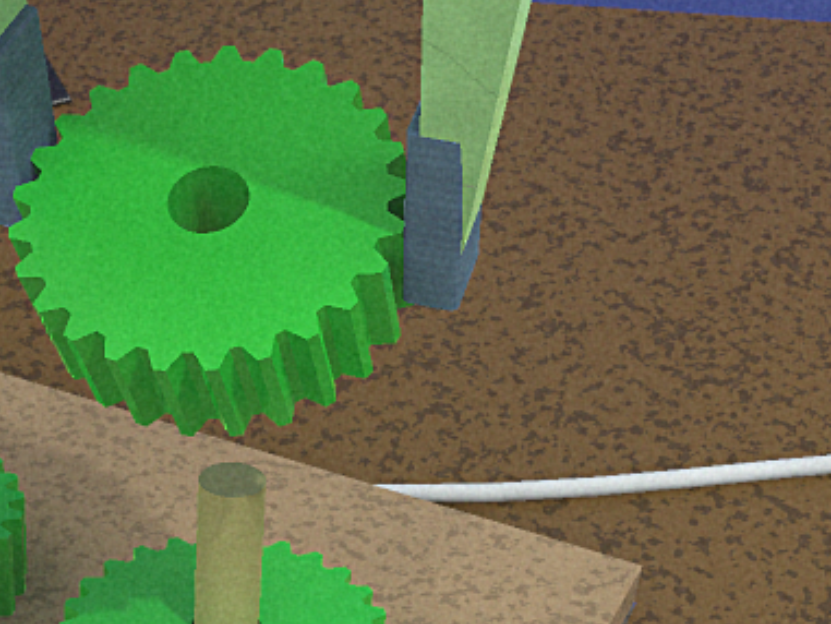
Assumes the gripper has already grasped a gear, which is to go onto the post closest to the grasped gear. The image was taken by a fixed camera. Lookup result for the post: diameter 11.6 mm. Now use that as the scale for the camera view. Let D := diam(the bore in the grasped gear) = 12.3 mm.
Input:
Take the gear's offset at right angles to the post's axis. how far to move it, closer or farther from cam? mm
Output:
farther, 4.2 mm

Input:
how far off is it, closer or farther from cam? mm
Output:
closer, 4.2 mm

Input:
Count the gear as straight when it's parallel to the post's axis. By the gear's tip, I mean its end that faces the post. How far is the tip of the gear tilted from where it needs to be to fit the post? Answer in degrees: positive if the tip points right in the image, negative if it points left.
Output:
+12°

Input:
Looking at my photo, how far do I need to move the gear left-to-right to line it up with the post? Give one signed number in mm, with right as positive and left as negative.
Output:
+1.4 mm

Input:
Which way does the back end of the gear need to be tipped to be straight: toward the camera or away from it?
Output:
The back end needs to be tipped away from the camera.
